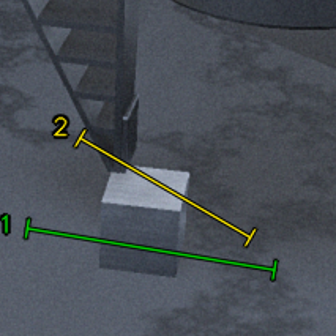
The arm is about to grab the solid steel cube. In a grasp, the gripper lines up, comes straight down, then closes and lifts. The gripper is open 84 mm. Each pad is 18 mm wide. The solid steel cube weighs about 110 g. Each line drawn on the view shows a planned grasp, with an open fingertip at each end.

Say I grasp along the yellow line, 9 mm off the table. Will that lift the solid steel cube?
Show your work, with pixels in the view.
Open fingertips: [80, 138] and [250, 237]
Way in: clear.
The fingers overlap it by 16 mm from their tips.
They only catch its edge, so the first finger pushes it aside.
Answer: No
